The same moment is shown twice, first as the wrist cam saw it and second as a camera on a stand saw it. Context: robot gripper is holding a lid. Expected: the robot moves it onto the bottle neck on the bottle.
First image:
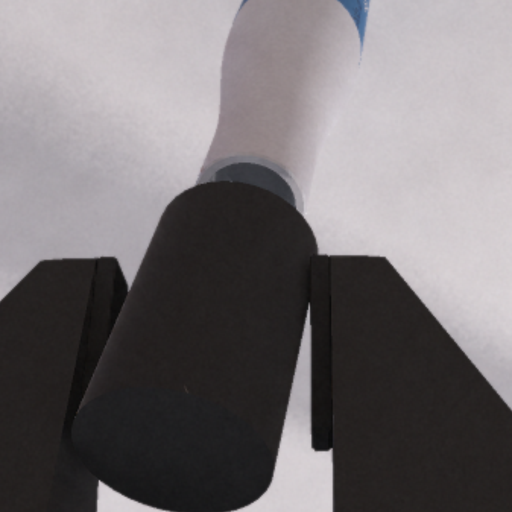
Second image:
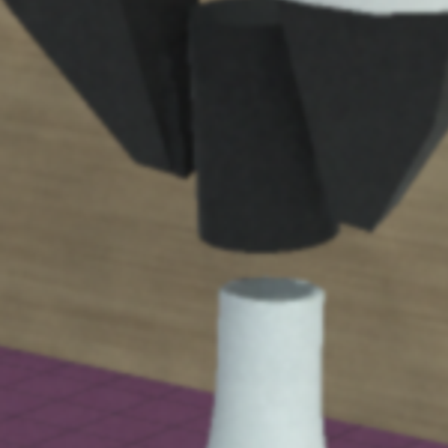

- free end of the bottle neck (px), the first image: (249, 203)
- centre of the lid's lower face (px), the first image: (238, 246)
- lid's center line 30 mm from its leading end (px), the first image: (176, 445)
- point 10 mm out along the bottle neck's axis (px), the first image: (236, 249)
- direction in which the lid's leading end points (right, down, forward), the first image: [0.12, -0.68, 0.72]
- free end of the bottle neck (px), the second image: (271, 289)
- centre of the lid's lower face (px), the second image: (269, 233)
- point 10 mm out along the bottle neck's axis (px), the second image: (273, 218)
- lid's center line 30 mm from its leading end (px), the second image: (261, 18)
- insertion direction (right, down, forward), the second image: [-0.04, 0.96, 0.26]
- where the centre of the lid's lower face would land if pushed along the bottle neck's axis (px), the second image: (267, 290)
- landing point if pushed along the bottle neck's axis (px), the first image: (249, 209)

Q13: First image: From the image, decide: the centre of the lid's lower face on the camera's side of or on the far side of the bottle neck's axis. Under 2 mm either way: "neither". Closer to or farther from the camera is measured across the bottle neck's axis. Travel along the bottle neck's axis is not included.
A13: neither

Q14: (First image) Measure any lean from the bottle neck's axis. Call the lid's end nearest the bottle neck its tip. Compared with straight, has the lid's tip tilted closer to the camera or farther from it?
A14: Closer to the camera.

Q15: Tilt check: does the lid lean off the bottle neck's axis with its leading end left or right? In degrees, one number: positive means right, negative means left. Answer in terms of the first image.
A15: 1
